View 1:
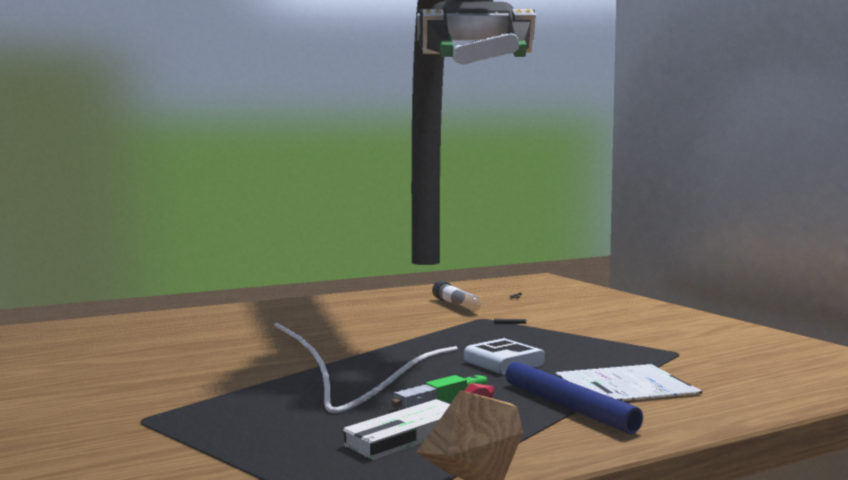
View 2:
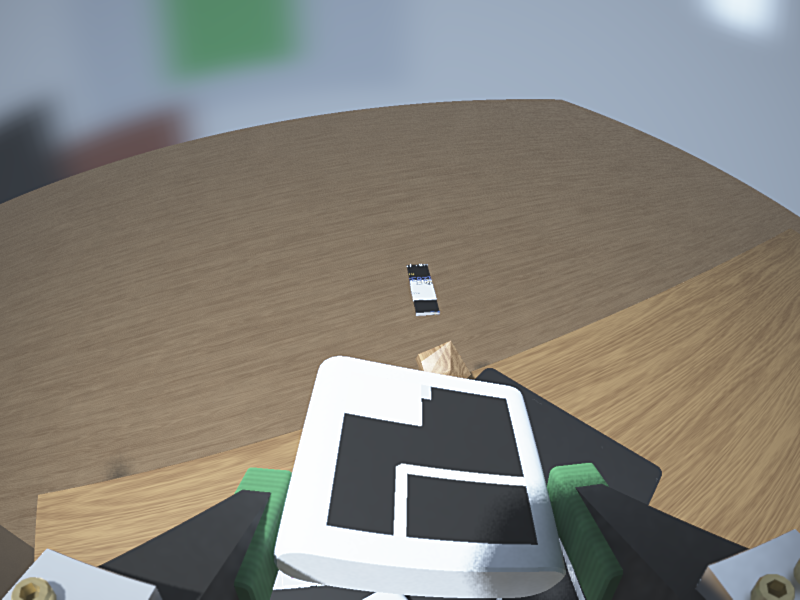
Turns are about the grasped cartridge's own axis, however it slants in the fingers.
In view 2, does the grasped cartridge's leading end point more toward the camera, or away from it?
Away
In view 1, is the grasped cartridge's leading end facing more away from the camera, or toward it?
Toward
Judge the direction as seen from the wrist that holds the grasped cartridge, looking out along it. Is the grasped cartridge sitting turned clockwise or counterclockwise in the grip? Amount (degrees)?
13 degrees clockwise
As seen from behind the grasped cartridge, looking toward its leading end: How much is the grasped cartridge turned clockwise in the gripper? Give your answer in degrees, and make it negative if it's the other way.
+13
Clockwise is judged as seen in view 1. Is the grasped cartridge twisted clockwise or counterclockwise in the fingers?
Counterclockwise
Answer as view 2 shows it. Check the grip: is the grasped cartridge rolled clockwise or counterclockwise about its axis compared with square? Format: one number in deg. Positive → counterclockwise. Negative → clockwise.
-13
